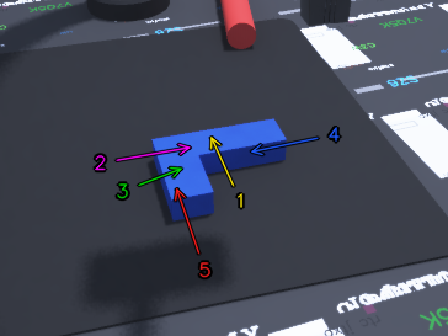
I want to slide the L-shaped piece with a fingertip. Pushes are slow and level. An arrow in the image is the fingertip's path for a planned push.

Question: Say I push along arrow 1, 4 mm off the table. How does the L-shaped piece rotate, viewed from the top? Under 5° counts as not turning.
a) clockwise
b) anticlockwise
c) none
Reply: b
